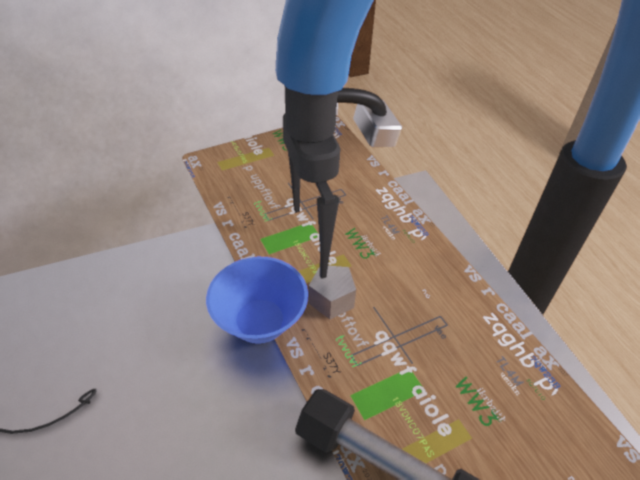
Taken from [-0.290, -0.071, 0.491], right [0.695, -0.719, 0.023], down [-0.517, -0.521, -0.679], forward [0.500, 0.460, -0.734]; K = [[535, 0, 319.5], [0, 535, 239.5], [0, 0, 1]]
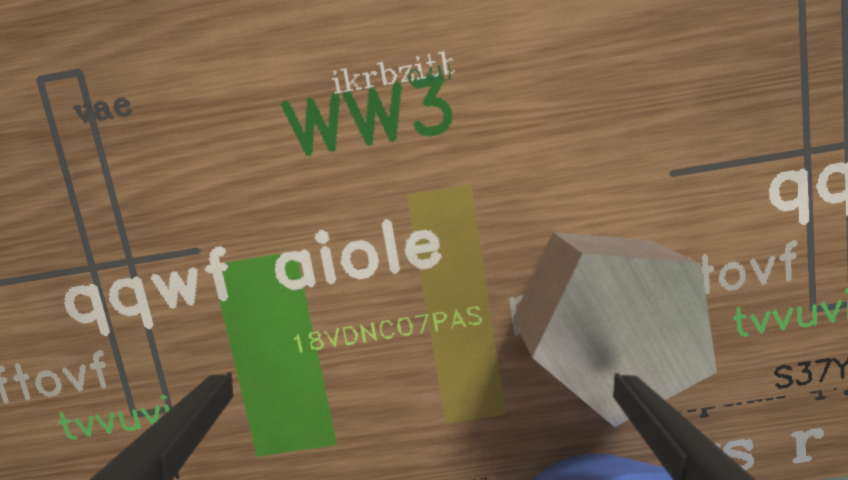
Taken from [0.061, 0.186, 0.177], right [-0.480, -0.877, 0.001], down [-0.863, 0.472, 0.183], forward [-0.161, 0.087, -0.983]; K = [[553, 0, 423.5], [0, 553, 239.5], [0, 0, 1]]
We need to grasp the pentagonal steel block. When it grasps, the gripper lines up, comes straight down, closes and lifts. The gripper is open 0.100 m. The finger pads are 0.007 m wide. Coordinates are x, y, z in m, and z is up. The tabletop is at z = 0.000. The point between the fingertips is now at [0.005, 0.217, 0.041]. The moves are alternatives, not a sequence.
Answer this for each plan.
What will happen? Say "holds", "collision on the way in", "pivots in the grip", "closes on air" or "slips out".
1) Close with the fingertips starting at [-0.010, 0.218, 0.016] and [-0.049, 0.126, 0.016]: slips out
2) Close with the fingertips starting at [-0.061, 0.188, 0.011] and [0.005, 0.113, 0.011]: collision on the way in
